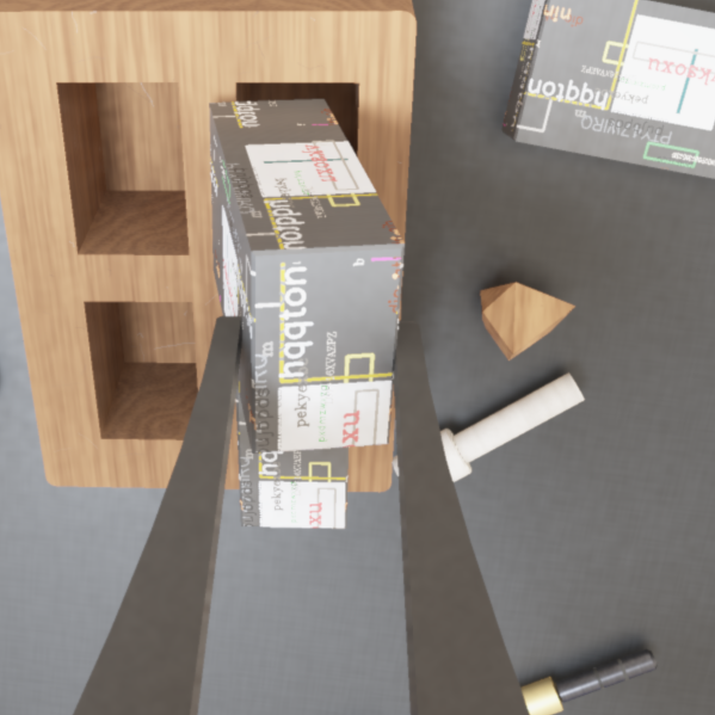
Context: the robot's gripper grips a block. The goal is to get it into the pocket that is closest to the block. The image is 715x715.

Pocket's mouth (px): (297, 173)
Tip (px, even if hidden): (266, 186)
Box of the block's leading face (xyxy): [211, 101, 320, 266]
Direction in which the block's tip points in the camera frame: [-0.14, -0.56, 0.82]
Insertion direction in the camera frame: [0.05, -0.57, 0.82]
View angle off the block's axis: 23 degrees
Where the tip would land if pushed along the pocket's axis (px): (266, 182)

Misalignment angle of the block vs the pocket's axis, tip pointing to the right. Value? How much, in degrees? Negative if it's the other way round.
-11

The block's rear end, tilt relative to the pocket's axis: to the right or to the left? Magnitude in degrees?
11 degrees right

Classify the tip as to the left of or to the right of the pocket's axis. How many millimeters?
6 mm left

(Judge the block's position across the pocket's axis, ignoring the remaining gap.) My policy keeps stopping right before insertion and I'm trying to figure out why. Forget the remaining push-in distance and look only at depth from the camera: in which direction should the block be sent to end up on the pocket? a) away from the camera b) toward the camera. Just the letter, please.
b

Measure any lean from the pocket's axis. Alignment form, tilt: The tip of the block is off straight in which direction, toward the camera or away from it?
The tip is off straight by 2° away from the camera.
